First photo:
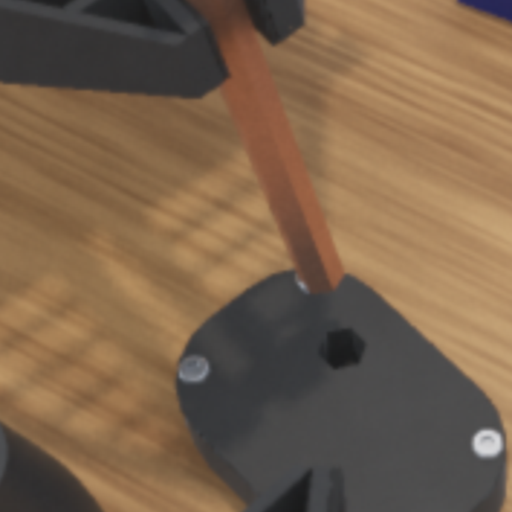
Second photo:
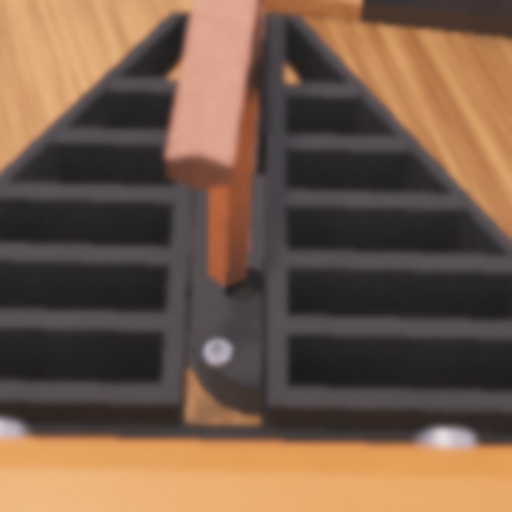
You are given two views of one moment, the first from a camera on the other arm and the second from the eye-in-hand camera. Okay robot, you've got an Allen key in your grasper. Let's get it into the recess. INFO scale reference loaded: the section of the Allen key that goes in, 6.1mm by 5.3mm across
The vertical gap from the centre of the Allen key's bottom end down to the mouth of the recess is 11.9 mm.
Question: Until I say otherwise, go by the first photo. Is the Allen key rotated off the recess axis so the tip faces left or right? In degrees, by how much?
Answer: 6° right
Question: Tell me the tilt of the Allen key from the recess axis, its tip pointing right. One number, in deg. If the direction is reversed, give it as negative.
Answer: 6
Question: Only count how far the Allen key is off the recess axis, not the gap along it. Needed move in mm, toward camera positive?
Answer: 4.0 mm
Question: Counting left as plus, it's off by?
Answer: 0.7 mm
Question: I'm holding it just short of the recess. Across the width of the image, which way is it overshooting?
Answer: To the left.
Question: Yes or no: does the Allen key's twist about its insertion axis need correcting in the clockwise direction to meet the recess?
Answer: No
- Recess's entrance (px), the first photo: [342, 348]
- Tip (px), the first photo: [322, 276]
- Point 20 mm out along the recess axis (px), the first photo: [326, 266]
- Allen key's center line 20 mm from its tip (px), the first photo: [286, 185]
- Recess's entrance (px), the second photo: [242, 282]
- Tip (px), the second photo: [228, 267]
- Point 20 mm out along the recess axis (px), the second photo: [233, 213]
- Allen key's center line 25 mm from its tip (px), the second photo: [230, 182]
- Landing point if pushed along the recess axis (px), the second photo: [233, 306]
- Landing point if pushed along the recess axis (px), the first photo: [332, 324]
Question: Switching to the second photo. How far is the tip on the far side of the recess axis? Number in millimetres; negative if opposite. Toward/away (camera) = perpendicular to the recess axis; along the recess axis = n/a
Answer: -3.7
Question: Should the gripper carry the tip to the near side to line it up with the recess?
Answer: No
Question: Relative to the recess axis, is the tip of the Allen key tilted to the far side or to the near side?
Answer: Far side
